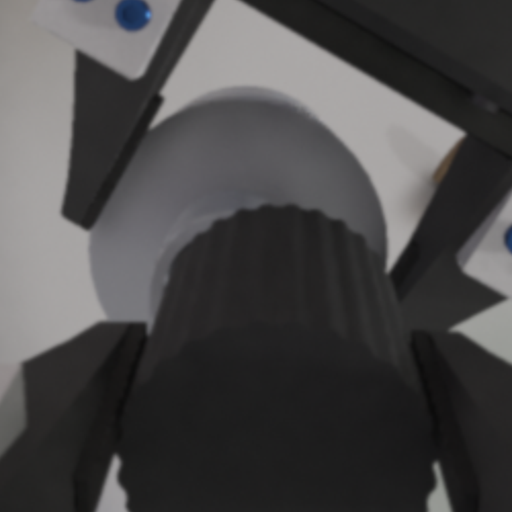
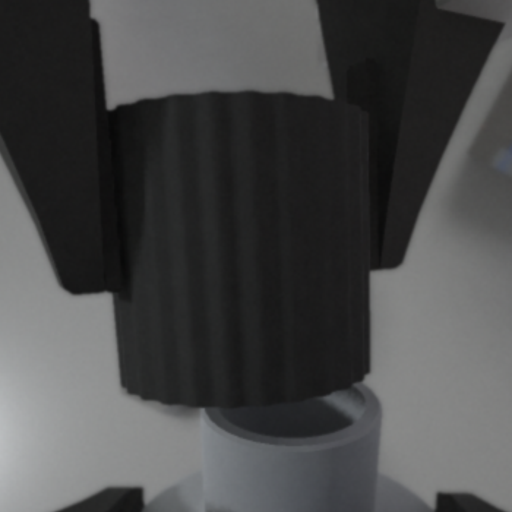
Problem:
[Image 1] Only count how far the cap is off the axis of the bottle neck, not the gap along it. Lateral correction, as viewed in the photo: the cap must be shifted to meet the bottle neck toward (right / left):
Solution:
Left
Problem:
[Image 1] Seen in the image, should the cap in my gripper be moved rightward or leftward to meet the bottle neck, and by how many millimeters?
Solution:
Leftward, 6 mm
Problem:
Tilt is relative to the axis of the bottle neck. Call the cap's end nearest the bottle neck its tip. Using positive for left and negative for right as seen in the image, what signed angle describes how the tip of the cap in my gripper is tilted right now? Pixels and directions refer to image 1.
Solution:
-2°
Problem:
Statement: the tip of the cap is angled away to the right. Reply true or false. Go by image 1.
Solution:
true
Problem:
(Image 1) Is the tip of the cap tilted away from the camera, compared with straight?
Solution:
No
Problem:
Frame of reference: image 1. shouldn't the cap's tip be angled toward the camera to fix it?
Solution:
no
